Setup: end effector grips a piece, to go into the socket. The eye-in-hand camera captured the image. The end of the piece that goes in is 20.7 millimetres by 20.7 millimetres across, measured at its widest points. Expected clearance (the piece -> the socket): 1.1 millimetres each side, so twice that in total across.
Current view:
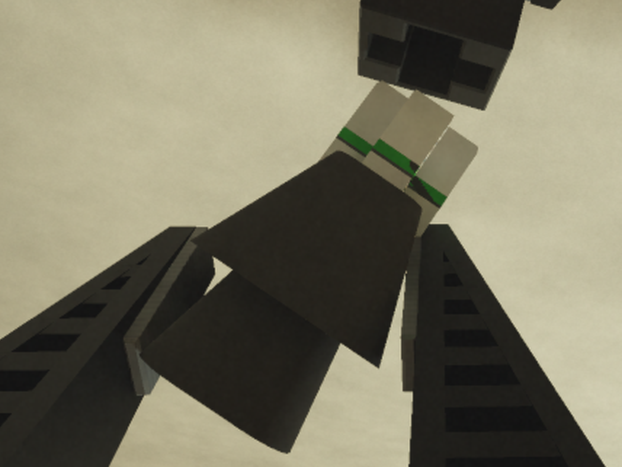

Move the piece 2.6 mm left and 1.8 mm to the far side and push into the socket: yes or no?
No. Swing the piece's back end 18.9° right and 4.5° to the near side, pivoting on its tip. Roll it 3.7° counterclockwise, as seen from its back end. Then make that move, and push it straight in.
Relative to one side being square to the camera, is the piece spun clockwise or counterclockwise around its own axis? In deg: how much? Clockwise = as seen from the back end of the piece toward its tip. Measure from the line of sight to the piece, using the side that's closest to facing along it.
3.4° counterclockwise
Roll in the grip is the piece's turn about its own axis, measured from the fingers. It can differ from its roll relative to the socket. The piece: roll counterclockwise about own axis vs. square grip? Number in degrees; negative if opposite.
-10.2
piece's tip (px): [427, 119]
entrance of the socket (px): [427, 64]
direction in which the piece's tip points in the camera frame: [0.54, -0.80, 0.26]
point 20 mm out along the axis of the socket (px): [399, 164]
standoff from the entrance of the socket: 11.2 mm
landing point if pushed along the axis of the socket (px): [443, 63]
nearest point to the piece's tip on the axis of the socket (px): [412, 119]
